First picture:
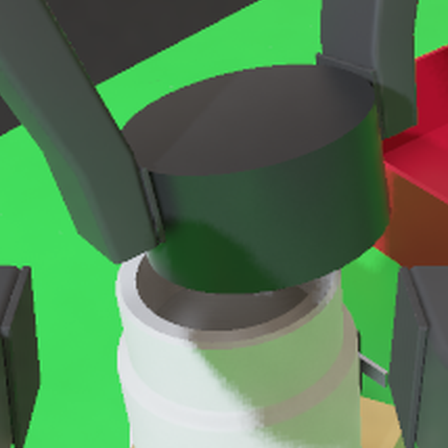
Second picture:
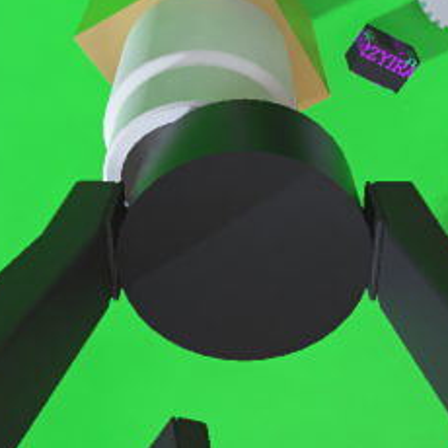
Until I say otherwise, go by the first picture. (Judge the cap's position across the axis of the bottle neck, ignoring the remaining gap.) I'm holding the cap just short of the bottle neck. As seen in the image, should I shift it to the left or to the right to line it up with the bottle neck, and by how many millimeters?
To the left, 9.5 mm
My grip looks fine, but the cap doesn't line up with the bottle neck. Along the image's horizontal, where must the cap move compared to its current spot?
To the left of it.
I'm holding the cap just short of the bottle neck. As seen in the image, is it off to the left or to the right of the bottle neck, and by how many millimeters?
To the right, 9.5 mm
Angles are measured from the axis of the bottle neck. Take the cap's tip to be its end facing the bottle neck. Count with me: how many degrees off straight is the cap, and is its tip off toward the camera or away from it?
7 degrees, toward the camera.
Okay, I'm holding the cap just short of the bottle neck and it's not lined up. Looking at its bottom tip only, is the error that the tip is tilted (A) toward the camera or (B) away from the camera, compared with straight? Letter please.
A
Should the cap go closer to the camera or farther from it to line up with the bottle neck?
Closer
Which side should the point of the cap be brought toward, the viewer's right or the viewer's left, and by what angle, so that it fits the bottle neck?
The viewer's left, 5°
